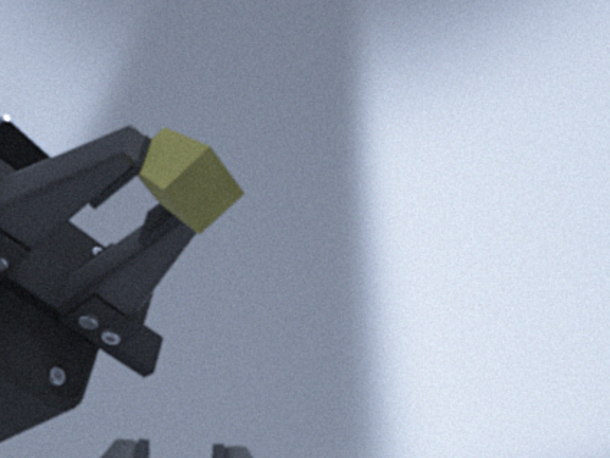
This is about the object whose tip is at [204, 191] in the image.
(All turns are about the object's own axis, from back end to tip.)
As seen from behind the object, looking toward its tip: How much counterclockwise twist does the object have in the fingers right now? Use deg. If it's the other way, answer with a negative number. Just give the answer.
+11

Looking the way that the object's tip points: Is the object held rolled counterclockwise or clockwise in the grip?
counterclockwise

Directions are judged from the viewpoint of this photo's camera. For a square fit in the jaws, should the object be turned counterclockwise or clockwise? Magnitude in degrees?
counterclockwise, 11°
